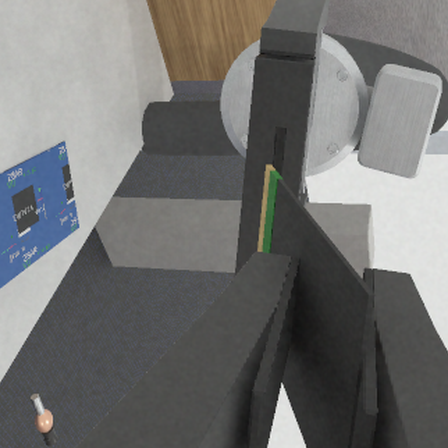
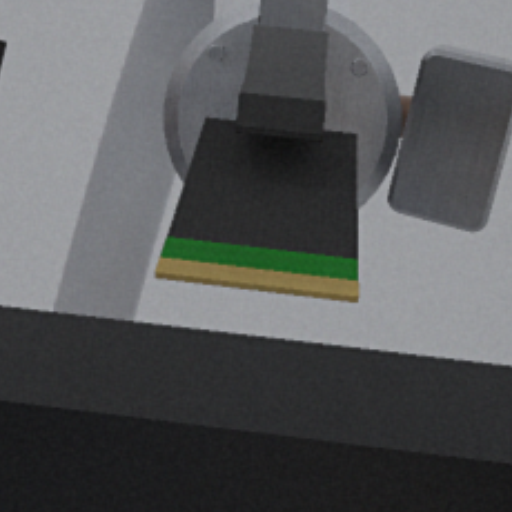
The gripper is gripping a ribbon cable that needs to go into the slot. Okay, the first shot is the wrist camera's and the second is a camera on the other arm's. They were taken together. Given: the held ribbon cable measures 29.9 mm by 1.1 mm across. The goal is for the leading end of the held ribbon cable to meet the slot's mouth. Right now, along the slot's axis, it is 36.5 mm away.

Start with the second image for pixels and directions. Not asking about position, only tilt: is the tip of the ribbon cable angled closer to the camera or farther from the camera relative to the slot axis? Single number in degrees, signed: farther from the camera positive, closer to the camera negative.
17
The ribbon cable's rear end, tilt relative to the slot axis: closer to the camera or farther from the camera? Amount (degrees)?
closer, 17 degrees
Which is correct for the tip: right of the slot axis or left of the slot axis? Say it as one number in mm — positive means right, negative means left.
0.2
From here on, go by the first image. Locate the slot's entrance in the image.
[274, 186]
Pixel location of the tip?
[261, 236]
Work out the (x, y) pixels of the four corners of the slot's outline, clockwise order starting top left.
[276, 128], [285, 129], [273, 243], [264, 242]
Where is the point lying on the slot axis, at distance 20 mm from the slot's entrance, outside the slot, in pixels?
[268, 211]
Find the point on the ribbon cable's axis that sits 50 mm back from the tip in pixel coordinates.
[338, 383]
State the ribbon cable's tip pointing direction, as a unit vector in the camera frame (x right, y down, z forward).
[-0.25, -0.21, 0.95]
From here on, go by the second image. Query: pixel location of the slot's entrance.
[238, 390]
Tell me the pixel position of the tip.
[255, 287]
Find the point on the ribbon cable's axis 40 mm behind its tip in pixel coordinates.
[274, 163]
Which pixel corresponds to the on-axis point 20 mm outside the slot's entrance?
[248, 327]
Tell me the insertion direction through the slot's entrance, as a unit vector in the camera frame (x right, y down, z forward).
[-0.08, 0.17, -0.98]
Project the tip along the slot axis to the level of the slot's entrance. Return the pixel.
[240, 389]
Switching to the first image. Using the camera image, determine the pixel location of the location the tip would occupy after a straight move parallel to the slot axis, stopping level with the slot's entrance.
[275, 186]
